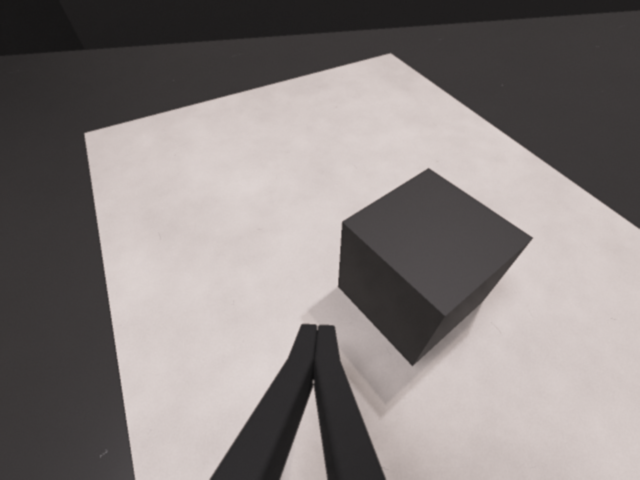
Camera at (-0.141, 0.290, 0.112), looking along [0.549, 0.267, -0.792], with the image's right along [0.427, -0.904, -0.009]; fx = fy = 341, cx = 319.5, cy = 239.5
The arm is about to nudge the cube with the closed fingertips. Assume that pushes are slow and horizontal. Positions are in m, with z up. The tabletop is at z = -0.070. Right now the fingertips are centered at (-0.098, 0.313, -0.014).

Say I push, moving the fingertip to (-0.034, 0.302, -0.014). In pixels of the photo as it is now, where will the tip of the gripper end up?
(395, 231)

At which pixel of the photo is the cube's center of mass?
(420, 266)

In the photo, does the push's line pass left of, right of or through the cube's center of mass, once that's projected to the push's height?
Left of it

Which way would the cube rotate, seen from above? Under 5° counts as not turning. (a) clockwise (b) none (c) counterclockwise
a
